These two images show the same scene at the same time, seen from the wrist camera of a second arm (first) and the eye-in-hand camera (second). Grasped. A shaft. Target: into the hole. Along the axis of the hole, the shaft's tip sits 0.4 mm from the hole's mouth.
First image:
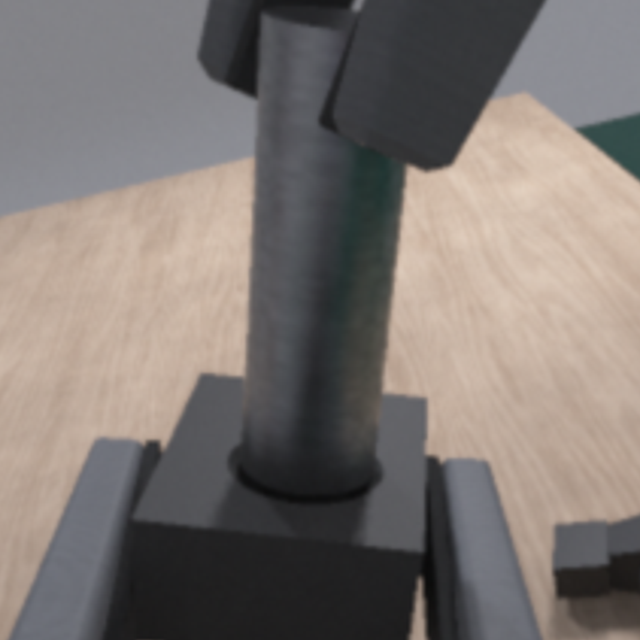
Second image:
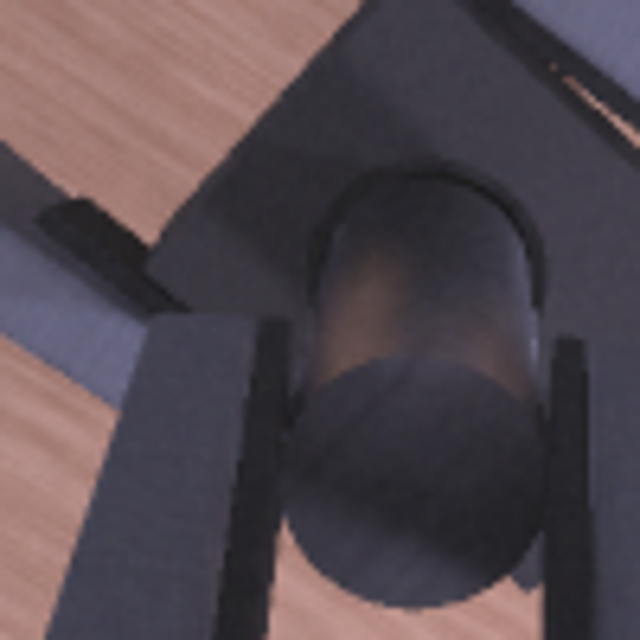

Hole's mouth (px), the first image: (305, 465)
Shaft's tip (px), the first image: (307, 462)
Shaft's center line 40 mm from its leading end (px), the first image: (335, 107)
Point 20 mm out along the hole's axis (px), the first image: (318, 303)
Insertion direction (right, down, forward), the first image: [-0.09, 0.86, 0.51]
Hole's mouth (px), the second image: (427, 276)
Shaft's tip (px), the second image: (426, 280)
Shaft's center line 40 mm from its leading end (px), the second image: (417, 441)
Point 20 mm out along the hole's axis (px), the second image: (423, 346)
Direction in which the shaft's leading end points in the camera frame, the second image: [-0.06, -0.33, 0.94]
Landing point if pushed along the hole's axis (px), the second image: (426, 278)
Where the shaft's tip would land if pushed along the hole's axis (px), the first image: (307, 465)
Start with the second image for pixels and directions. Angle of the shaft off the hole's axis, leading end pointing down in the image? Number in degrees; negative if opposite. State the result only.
0
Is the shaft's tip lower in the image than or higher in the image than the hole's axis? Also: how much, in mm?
Lower, 0.2 mm
